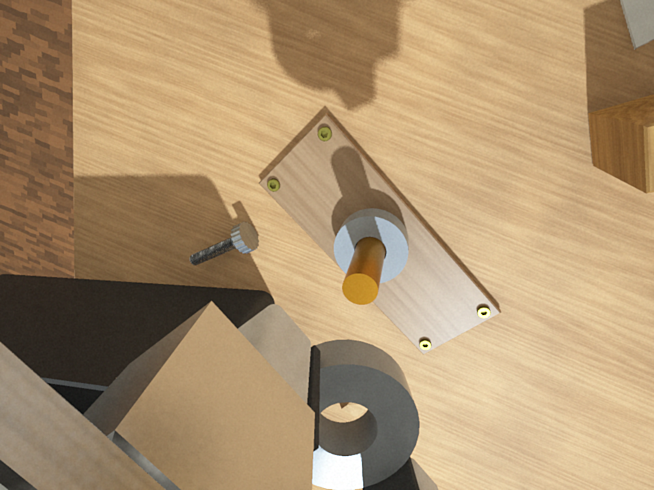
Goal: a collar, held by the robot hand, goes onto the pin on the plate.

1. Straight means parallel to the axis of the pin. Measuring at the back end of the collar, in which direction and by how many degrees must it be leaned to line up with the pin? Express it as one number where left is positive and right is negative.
+11°
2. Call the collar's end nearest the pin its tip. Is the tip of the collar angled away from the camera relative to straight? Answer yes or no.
yes
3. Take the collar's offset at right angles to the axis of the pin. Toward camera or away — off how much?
2.2 mm away from the camera.
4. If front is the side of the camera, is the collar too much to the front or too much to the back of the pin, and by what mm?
Too much to the back, 2.2 mm.
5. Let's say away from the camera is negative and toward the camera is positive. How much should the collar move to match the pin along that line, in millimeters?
+2.2 mm
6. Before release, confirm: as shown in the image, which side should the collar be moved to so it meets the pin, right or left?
Left
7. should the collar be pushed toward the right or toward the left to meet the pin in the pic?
toward the left
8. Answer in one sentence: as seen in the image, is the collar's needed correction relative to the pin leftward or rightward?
Its needed correction is leftward.
